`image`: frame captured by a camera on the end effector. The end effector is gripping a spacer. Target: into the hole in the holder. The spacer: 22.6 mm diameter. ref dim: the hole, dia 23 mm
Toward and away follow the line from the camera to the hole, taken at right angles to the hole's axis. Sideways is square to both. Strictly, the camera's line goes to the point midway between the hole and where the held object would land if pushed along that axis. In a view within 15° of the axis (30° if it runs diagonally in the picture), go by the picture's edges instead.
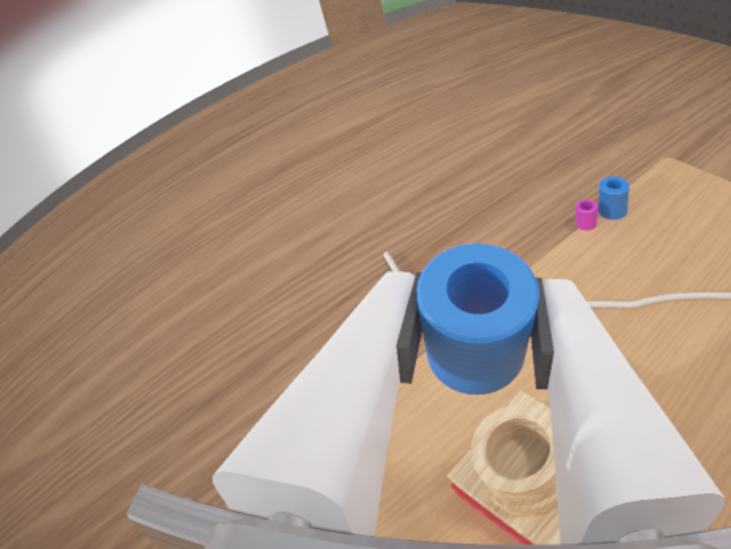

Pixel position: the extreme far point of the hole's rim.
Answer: (505, 420)

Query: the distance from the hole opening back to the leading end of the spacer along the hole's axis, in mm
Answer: 66.0 mm

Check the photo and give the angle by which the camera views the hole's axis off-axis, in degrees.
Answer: 21 degrees

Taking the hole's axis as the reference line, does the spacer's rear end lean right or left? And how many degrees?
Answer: Right, 11 degrees

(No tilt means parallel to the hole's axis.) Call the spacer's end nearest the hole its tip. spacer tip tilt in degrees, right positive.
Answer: -11

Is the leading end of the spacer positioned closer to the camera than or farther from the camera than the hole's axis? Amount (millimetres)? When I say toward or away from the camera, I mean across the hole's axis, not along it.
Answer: 0.0 mm

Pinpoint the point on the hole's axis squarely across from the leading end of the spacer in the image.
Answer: (475, 349)

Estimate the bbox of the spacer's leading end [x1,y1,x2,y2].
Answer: [426, 307, 525, 395]

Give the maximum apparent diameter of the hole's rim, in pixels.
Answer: 66 px

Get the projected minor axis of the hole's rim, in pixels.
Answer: 60 px

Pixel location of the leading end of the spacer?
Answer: (476, 349)

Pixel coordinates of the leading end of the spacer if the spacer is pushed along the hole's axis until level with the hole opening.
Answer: (517, 446)

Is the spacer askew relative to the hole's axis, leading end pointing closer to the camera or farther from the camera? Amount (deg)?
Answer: Farther, 9 degrees

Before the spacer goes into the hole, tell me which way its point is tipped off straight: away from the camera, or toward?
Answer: Away

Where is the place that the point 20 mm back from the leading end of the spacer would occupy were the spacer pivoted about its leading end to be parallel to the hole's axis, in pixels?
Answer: (454, 294)

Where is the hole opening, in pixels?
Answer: (517, 447)

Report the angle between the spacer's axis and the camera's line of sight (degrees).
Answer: 28 degrees
